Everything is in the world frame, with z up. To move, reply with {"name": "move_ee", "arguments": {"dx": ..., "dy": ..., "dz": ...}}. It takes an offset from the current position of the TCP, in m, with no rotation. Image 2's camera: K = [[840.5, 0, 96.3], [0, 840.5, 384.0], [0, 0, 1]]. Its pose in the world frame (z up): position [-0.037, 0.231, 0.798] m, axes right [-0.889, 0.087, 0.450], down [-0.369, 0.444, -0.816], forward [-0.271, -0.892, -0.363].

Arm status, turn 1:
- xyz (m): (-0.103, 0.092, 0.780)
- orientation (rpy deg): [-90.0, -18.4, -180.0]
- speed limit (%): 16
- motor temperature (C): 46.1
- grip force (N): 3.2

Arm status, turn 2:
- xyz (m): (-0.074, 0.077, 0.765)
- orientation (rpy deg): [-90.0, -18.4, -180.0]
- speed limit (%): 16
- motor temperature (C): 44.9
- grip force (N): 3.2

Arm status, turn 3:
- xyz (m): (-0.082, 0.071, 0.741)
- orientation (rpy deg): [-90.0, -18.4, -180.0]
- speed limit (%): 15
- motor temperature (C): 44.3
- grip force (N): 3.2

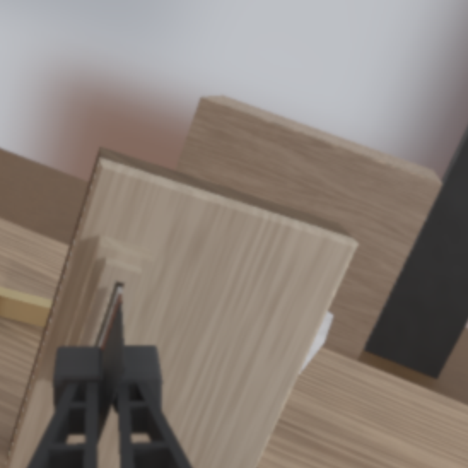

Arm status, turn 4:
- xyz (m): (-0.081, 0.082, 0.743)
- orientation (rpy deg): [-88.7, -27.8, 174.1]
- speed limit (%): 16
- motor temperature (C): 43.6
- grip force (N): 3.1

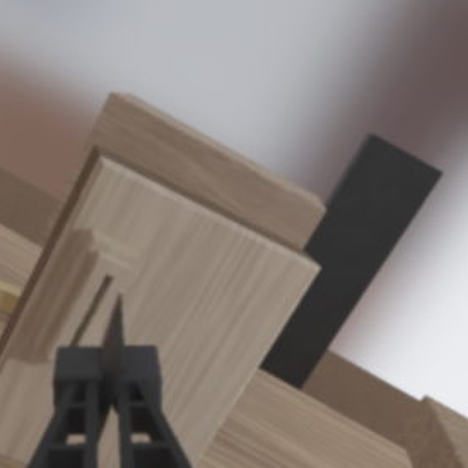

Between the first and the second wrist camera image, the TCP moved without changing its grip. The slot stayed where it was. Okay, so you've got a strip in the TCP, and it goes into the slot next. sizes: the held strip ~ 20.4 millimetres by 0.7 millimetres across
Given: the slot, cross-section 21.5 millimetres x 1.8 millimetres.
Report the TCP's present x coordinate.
-0.081
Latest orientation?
[-88.7, -27.8, 174.1]
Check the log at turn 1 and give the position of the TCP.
(-0.103, 0.092, 0.780)
